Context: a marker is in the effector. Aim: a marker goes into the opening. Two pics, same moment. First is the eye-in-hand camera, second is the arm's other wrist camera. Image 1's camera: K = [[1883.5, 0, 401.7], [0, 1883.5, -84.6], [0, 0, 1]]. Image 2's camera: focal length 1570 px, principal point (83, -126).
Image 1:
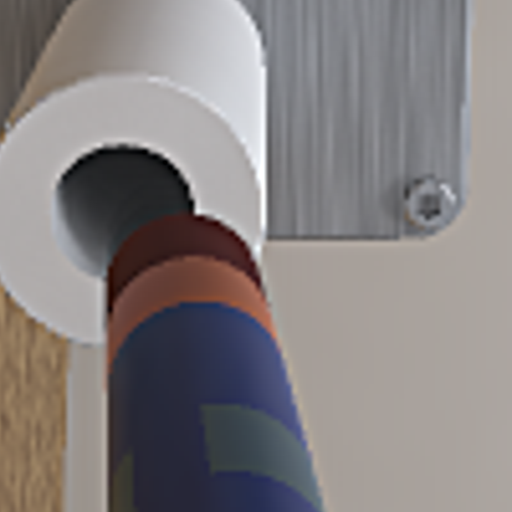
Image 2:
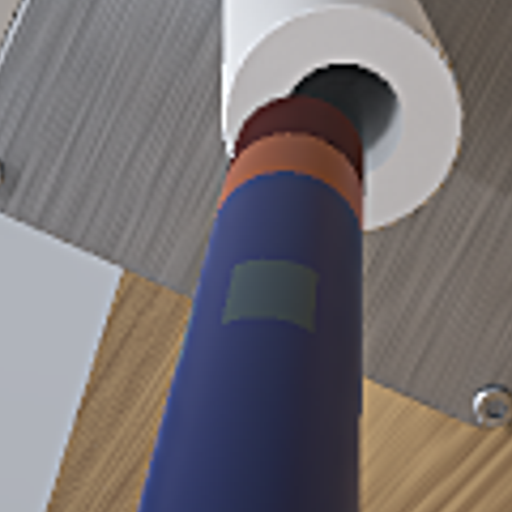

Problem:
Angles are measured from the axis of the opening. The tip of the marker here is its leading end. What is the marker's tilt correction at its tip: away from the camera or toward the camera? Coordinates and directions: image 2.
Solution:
The tip needs 2° toward the camera.

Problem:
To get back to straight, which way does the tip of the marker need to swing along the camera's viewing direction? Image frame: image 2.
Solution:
Toward the camera

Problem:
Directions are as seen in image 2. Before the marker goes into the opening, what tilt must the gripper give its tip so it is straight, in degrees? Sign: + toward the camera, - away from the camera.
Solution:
+2°

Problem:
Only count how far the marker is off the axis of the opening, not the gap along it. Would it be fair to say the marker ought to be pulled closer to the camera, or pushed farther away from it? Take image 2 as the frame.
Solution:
pushed

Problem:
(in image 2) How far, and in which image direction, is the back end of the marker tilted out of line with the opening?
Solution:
5° to the left

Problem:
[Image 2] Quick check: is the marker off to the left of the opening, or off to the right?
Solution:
It's off to the left.
